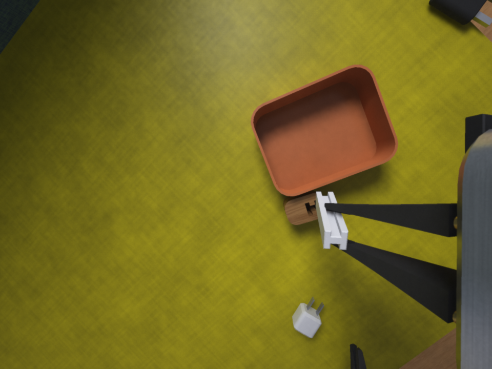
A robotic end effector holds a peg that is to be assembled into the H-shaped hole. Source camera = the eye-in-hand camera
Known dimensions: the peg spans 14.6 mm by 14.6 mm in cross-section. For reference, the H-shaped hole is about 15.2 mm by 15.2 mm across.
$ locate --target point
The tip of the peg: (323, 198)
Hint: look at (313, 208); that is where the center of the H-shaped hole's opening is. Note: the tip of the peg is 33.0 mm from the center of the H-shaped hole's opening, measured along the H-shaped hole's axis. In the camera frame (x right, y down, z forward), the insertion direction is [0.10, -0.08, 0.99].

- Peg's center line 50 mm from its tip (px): (332, 228)
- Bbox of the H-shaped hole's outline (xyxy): [305, 199, 322, 216]
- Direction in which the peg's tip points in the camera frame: [0.20, -0.37, 0.91]
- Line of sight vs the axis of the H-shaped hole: 15 degrees
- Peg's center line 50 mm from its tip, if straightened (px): (341, 209)
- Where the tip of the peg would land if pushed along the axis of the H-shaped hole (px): (316, 194)
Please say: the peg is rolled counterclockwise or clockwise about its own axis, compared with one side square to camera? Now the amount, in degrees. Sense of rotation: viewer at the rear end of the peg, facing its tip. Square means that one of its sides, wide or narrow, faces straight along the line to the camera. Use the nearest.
Clockwise, 16 degrees
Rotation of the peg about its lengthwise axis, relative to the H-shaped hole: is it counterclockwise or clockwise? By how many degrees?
Clockwise, 17 degrees
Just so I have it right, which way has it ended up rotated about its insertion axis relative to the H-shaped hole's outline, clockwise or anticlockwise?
Clockwise
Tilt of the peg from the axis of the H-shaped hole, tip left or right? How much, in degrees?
Right, 6 degrees
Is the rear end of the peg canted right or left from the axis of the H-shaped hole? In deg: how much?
Left, 6 degrees
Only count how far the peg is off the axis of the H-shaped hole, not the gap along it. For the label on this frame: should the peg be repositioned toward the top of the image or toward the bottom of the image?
Bottom
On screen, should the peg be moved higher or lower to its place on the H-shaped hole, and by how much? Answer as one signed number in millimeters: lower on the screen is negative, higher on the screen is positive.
-15.1 mm
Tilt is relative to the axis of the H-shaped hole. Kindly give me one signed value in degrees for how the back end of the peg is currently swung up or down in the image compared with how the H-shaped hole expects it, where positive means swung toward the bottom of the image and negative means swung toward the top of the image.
+17°
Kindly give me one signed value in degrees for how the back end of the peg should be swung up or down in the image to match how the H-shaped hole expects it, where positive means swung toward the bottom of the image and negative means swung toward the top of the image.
-17°
